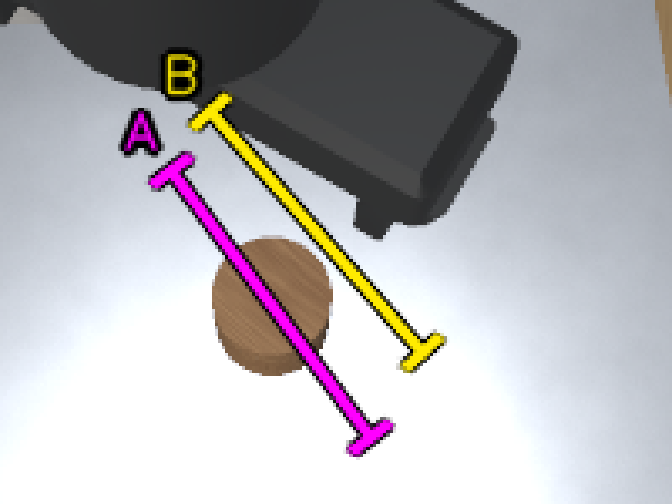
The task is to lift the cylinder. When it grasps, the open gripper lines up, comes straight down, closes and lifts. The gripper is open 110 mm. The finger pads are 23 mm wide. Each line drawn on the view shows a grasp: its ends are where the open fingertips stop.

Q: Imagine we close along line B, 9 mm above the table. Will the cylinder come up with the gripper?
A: No.
